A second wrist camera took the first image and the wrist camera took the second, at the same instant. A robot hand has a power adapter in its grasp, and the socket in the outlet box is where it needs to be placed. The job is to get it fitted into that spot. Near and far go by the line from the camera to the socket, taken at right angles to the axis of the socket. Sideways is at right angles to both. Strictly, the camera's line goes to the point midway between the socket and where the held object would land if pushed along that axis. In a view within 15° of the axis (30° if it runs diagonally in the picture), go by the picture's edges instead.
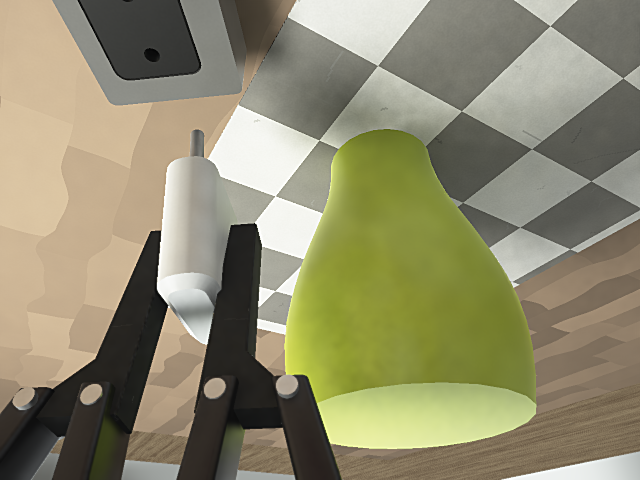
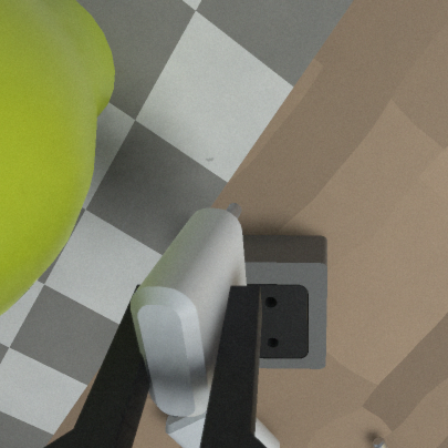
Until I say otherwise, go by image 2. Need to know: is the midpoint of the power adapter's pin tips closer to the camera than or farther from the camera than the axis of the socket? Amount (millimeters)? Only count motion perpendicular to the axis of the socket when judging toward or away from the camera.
Closer, 39.2 mm

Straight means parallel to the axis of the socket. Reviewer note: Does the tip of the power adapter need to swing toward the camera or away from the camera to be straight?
The tip needs to swing 2° away from the camera.

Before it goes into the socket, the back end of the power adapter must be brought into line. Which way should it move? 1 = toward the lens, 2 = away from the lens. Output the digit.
1

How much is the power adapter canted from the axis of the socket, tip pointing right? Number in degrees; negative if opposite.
6

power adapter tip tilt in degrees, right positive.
6

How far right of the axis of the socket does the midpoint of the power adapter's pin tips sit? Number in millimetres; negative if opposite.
-17.7

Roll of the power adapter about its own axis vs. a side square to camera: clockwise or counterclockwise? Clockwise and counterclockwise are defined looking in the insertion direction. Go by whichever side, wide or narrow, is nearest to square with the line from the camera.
Counterclockwise
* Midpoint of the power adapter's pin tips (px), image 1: (205,154)
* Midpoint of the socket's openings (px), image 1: (139,26)
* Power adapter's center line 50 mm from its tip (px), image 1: (203,276)
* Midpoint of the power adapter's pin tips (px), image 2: (237,235)
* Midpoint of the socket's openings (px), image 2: (271,323)
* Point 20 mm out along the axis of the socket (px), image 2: (266,356)
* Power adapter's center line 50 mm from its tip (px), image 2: (187,328)
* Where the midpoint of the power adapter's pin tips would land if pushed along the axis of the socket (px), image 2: (241,221)
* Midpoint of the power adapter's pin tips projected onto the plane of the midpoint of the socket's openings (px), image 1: (209,133)

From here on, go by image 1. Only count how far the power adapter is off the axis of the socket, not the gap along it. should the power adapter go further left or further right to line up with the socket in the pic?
further left

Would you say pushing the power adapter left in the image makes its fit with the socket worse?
No

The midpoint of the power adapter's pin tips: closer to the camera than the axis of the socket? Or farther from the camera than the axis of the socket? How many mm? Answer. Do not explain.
Farther, 32.4 mm

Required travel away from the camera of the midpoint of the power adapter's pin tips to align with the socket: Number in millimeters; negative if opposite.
-32.4
